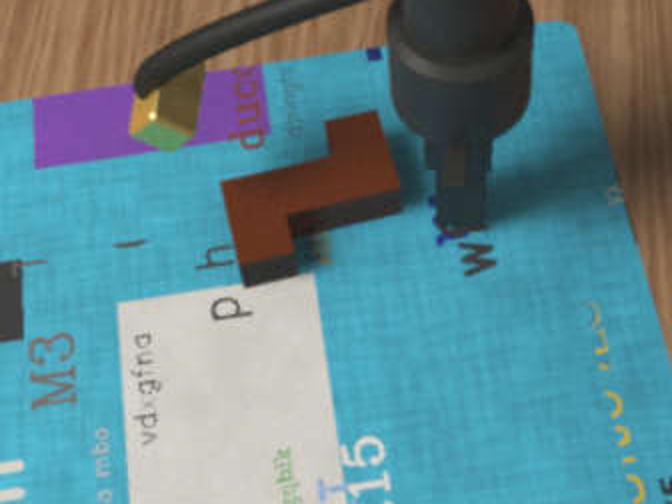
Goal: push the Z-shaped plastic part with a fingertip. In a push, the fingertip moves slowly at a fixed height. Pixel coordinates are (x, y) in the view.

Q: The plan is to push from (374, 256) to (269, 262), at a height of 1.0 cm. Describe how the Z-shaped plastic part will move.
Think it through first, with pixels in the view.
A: In the view, it goes mostly left.
The center of mass is at (311, 197).
The push's line passes below the center of mass.
Pushing left, below the center of mass, turns it clockwise.
Answer: It slides, and turns clockwise by about 20° (seen from above).
